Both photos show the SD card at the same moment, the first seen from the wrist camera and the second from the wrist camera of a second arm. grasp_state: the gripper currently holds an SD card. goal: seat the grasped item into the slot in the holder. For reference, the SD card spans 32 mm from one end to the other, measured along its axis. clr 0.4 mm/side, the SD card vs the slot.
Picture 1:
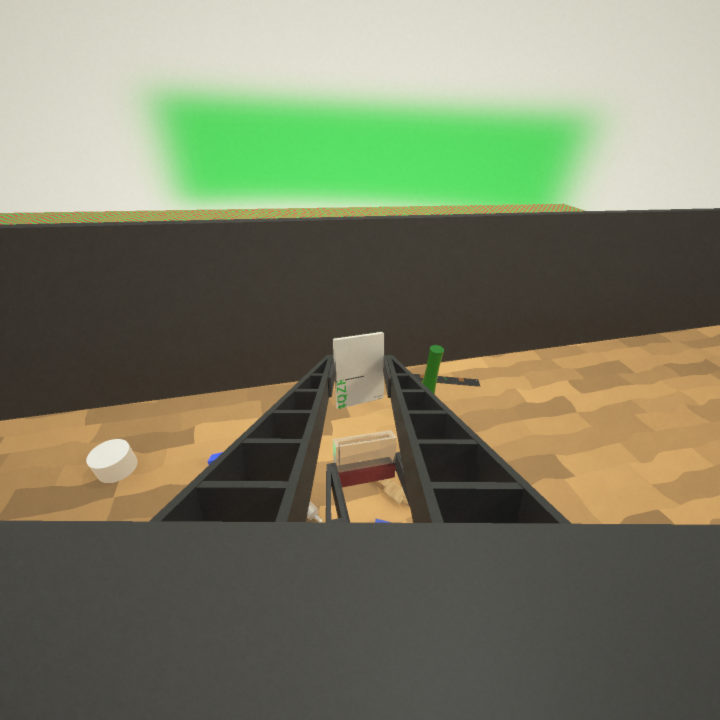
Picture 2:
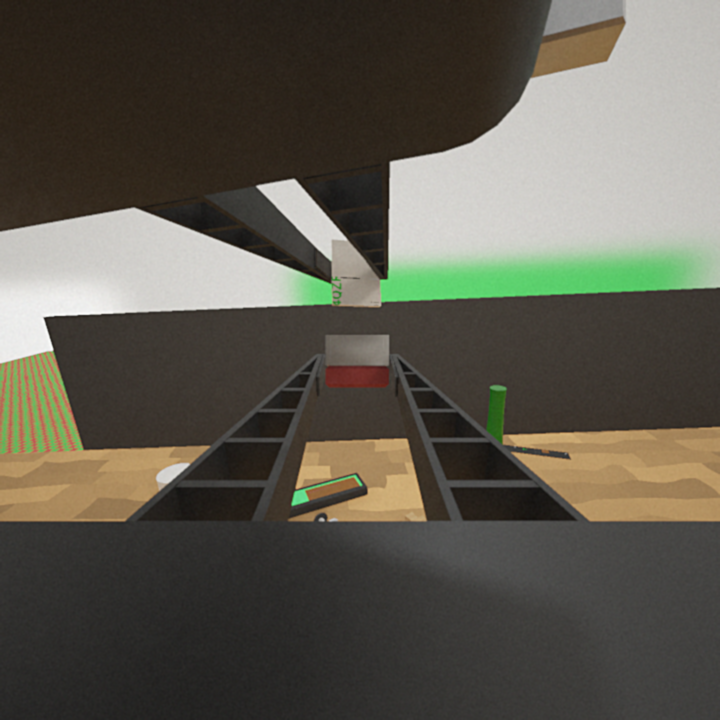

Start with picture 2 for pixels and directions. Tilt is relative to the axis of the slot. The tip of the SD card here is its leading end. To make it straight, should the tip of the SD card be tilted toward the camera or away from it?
The tip should be tilted 2° away from the camera.
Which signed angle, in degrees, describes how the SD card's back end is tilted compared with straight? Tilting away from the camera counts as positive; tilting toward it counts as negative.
+2°
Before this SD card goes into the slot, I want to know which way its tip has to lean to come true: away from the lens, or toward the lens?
Away from the lens
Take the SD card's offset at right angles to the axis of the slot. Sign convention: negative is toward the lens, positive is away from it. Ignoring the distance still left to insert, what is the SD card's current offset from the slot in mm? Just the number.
6.2
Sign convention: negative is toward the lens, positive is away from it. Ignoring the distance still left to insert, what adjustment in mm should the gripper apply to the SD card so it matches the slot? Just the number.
-6.2
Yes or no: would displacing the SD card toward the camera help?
Yes
